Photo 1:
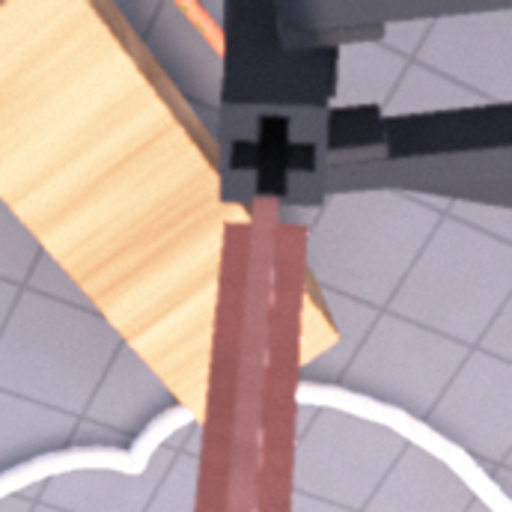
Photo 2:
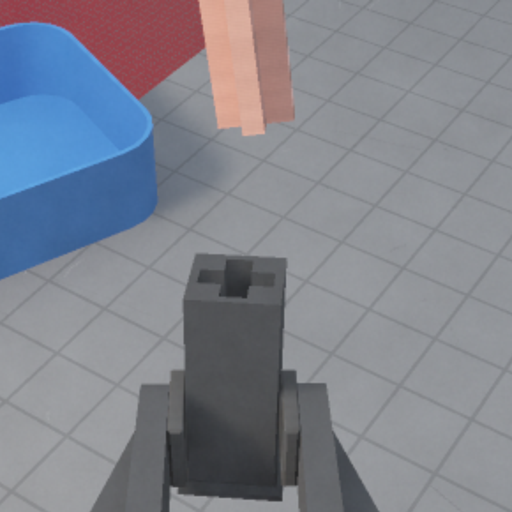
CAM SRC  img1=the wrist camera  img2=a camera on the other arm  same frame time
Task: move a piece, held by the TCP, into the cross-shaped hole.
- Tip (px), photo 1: (265, 232)
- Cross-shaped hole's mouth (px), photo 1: (272, 156)
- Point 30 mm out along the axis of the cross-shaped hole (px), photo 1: (263, 278)
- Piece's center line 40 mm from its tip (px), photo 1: (246, 474)
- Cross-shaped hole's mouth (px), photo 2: (236, 278)
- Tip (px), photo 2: (256, 120)
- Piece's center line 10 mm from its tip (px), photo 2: (247, 43)
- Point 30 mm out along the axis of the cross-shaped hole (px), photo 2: (238, 72)
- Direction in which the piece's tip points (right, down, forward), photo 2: [0.14, 0.80, 0.58]
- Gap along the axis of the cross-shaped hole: 23.7 mm
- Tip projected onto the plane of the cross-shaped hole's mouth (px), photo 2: (253, 278)
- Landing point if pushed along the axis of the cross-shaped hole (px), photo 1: (272, 138)
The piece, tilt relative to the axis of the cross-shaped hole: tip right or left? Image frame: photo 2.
Right
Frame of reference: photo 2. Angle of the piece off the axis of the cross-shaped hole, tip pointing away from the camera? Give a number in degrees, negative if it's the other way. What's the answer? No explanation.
-1
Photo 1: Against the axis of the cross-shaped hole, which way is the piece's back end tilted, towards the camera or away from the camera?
Away
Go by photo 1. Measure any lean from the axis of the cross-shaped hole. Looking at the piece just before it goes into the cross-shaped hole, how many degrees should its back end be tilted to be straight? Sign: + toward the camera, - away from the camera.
+8°
